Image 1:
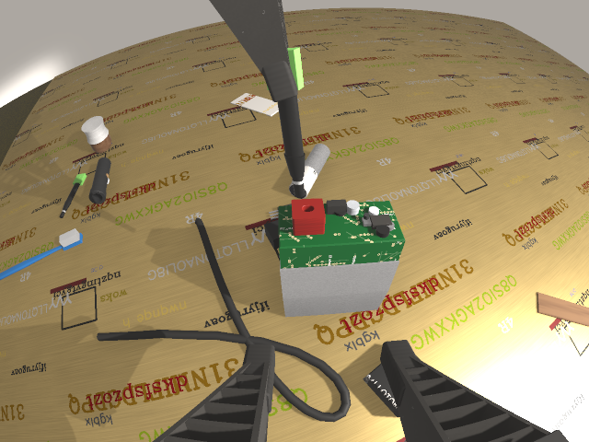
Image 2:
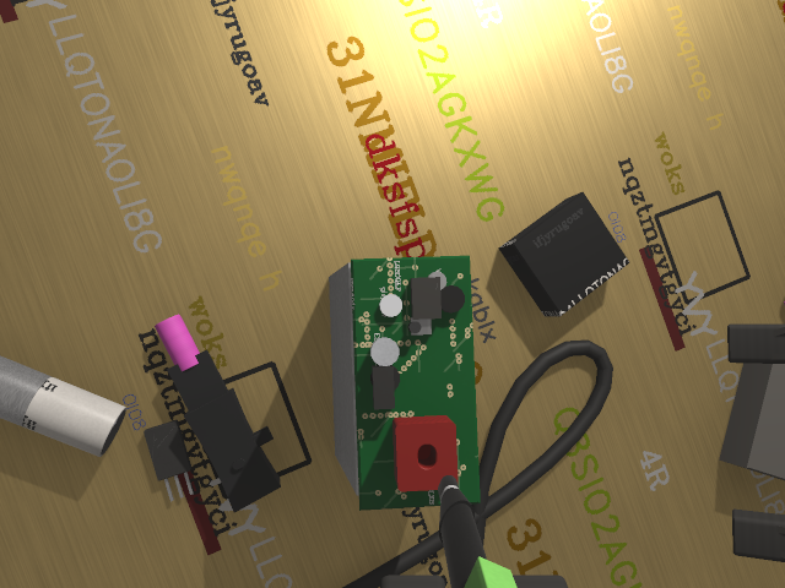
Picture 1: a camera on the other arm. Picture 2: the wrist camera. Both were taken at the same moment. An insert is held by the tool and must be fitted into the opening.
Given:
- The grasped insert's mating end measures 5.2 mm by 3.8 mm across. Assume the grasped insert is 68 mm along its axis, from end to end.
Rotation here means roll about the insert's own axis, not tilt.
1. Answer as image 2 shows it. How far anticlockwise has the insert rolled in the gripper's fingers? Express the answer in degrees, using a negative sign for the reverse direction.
-24
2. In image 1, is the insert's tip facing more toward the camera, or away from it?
Away
